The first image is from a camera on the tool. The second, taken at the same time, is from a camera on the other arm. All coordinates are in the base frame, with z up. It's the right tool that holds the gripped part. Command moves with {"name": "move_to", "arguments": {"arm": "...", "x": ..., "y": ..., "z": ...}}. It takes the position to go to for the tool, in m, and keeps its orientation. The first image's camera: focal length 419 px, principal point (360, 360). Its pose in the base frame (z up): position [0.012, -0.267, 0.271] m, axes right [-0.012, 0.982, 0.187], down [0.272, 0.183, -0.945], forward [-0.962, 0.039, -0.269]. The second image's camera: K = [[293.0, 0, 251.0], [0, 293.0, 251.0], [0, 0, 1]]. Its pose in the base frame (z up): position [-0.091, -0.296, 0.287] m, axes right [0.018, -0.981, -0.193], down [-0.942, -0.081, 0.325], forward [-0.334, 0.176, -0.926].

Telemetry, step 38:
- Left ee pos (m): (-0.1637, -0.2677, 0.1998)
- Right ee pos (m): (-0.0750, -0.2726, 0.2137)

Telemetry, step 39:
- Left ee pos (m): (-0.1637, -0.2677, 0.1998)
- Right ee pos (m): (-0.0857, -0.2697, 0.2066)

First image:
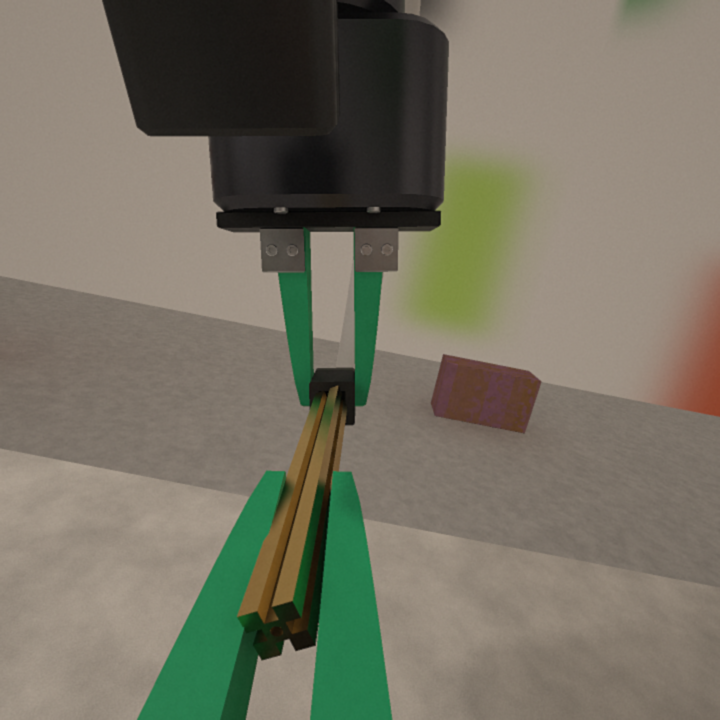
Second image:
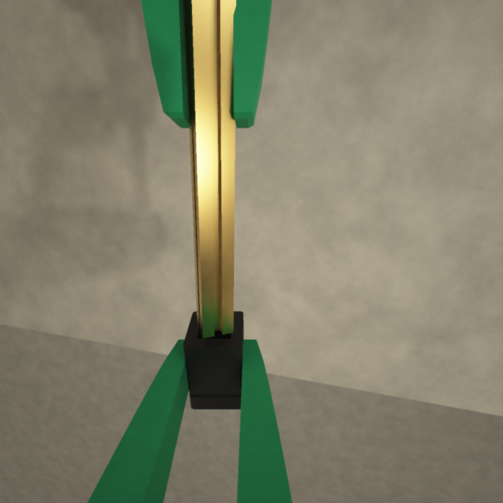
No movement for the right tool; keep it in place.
{"name": "move_to", "arguments": {"arm": "right", "x": -0.0857, "y": -0.2697, "z": 0.2066}}

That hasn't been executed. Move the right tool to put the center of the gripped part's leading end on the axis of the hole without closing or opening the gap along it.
{"name": "move_to", "arguments": {"arm": "right", "x": -0.0855, "y": -0.2692, "z": 0.2045}}
